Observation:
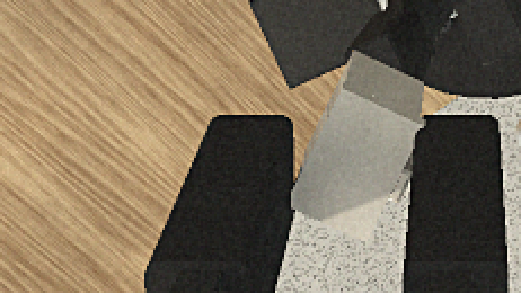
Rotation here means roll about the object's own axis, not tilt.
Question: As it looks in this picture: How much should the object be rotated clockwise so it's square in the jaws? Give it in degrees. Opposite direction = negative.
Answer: -26

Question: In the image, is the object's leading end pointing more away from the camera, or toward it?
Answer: away

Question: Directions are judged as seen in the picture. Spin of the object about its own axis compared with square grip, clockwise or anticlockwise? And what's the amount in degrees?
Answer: clockwise, 26°
